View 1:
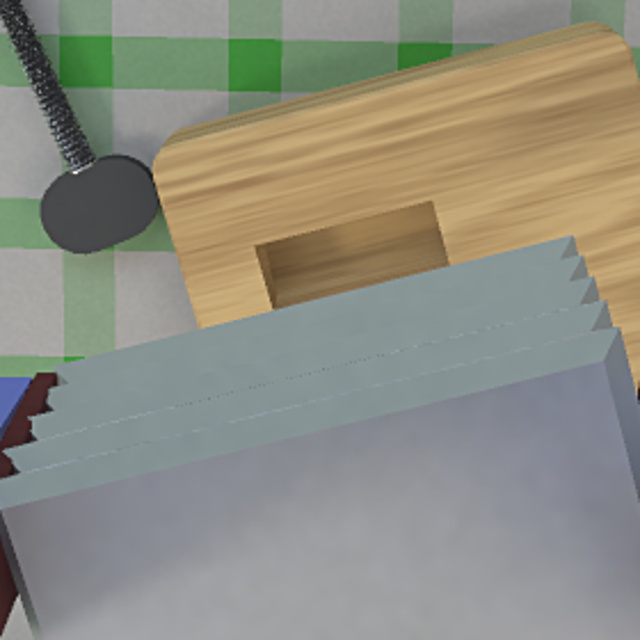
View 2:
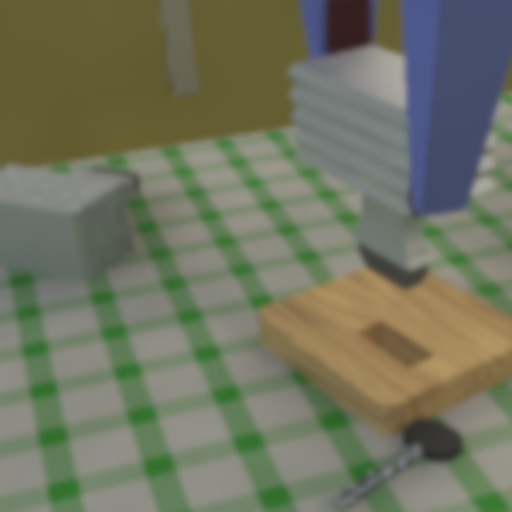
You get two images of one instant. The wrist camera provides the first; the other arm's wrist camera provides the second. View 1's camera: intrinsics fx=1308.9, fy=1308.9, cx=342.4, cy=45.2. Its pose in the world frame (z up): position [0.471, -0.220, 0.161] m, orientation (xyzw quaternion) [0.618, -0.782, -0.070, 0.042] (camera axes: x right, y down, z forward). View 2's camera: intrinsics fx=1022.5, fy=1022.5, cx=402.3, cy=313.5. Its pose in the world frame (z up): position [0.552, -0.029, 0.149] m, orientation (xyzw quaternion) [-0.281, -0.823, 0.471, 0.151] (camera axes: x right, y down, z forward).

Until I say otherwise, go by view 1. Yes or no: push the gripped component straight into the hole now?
Yes. It's lined up and straight, so slide it straight in.

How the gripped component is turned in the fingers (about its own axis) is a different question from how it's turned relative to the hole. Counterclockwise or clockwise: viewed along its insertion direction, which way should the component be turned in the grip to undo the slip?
It should be turned clockwise in the grip.

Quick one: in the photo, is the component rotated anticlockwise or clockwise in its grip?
It's rotated anticlockwise in its grip.
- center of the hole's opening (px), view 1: x=352, y=256
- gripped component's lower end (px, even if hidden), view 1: x=351, y=316
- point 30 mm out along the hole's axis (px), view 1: x=348, y=354
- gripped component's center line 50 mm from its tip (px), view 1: x=341, y=584
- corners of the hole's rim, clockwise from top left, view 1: x=254, y=245, x=432, y=200, x=450, y=267, x=273, y=312
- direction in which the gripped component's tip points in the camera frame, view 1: [0.02, -0.16, 0.99]
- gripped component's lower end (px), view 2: x=393, y=275
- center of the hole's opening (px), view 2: x=395, y=343
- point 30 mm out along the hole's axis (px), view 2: x=392, y=237
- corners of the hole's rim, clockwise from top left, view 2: x=355, y=331, x=381, y=320, x=436, y=355, x=409, y=368
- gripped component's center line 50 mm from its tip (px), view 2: x=388, y=75
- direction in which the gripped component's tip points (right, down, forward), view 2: [0.02, 0.86, 0.51]
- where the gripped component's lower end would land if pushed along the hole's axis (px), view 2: x=394, y=343
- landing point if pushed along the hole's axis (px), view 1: x=353, y=256

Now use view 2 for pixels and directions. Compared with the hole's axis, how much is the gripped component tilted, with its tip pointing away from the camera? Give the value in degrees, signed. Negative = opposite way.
0

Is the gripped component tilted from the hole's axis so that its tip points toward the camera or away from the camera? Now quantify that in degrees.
0°
